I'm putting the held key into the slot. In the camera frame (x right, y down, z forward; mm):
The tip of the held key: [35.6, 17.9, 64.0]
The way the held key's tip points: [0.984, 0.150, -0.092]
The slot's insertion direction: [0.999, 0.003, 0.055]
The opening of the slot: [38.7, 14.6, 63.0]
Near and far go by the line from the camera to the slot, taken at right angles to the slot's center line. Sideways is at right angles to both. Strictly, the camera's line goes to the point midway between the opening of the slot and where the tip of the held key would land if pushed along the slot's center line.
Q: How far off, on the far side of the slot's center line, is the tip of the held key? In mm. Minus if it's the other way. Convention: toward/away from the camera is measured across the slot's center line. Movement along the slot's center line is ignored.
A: +1.9
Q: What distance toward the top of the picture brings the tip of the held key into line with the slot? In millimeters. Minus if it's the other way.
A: +2.8
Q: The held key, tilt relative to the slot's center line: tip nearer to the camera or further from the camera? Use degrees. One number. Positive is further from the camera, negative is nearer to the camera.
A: -6
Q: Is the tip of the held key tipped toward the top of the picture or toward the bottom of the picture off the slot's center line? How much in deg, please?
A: down, 10°
